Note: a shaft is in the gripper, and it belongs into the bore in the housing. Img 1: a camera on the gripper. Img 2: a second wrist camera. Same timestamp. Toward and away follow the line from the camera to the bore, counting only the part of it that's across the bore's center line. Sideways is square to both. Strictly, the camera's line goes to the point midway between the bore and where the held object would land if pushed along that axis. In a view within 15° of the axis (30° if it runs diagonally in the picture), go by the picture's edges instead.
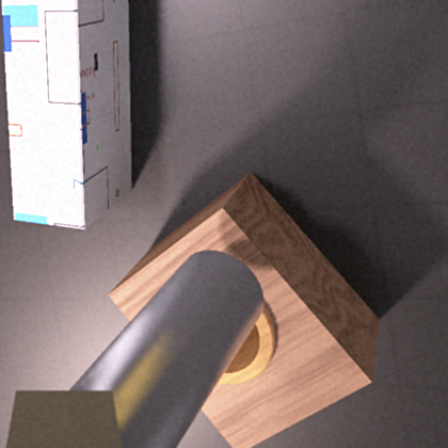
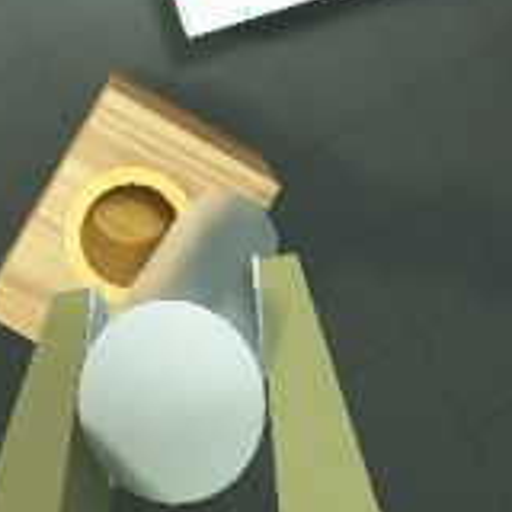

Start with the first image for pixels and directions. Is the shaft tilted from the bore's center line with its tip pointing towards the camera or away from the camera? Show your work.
Tip at (219, 290)
50 mm back along its center line: (123, 417)
If it were straight, that would be at (154, 399)
The difference has a component of 35.3 px away from the camera
At about 4.18 px/mm, that's 35.3 / 4.18 = 8.4 mm
Its rear end leans asin(8.4 / 50) = 10° that way, so its tip points towards the camera
Answer: Towards
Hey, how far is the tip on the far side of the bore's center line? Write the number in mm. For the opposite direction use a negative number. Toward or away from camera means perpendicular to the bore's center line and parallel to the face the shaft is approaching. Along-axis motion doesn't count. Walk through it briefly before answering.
The first image: tip at (219, 290), bore at (216, 334)
The second image: tip at (224, 244), bore at (131, 235)
Let g be the gap along the axis, d the offset away from the first image's camera, and s the offset to the right in the first image
s ≈ -4.7 mm
In the first image it looks -9.6 mm out along the axis: 0.52 g + 0.85 d + 0.02 s = -9.6
In the second image it looks 19.9 mm across the axis (right is positive): -1.0 d - 0.09 s = 19.9
Solving: g = 13.6 mm, d = -19.5 mm
Answer: -19.5
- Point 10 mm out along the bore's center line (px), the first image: (207, 351)
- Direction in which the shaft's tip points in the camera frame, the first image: [0.54, -0.32, 0.77]
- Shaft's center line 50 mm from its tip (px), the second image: (201, 310)
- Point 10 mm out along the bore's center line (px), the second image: (130, 249)
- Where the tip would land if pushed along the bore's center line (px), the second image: (219, 225)
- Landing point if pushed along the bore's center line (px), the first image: (232, 269)
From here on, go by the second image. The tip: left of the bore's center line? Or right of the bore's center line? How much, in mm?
Right, 20.2 mm
